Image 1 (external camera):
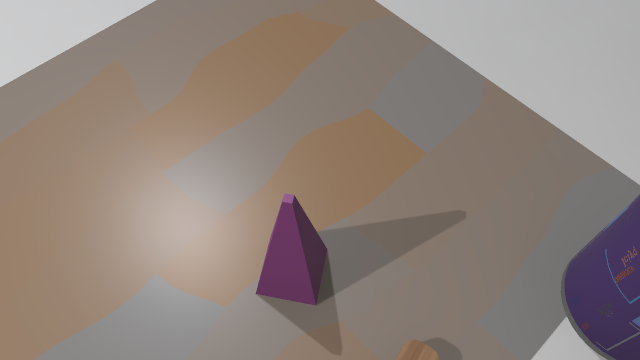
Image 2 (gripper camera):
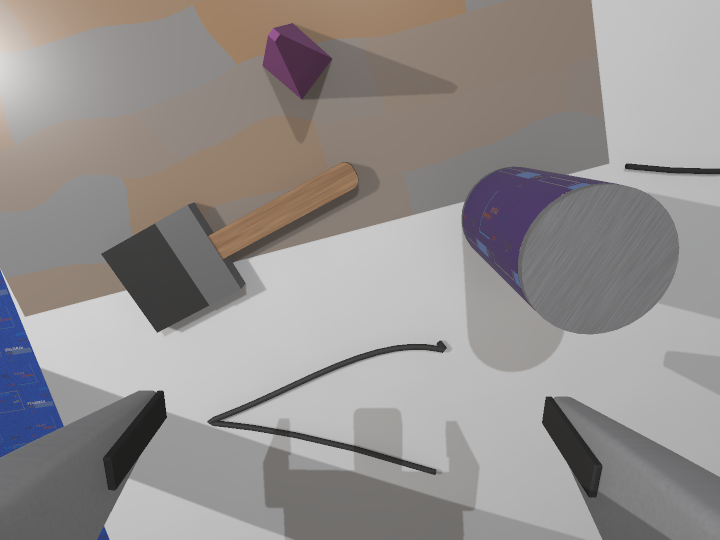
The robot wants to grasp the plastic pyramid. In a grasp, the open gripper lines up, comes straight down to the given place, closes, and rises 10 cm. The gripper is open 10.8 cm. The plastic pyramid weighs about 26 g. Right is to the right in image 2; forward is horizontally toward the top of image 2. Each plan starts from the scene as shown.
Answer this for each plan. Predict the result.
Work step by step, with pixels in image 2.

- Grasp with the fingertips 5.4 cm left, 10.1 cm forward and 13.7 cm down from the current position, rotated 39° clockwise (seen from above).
Open fingertips: (166, 10) and (336, 153)
Their height above the table: 5.7 cm
Way in: clear.
Between the pads: nothing. They close 1.4 cm to the side of it.
Answer: The fingers miss it, and close on air.

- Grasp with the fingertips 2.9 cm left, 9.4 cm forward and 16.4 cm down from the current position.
Open fingertips: (214, 100) and (401, 103)
Their height above the table: 3.0 cm
Way in: clear.
Between the pads: nothing. They close 0.7 cm to the side of it.
Answer: The fingers miss it, and close on air.
